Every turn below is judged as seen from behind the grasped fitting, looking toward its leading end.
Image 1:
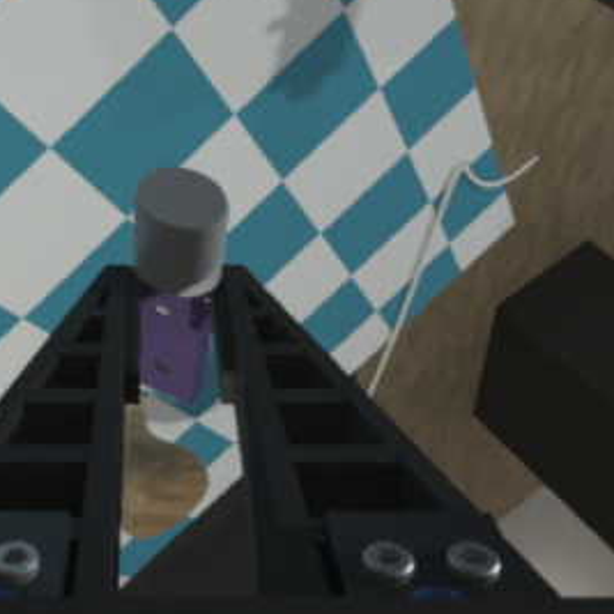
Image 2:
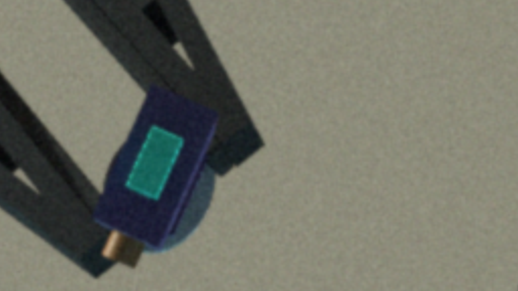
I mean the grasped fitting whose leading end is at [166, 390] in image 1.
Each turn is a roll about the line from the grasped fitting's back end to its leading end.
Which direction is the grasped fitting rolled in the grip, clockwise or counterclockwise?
Clockwise
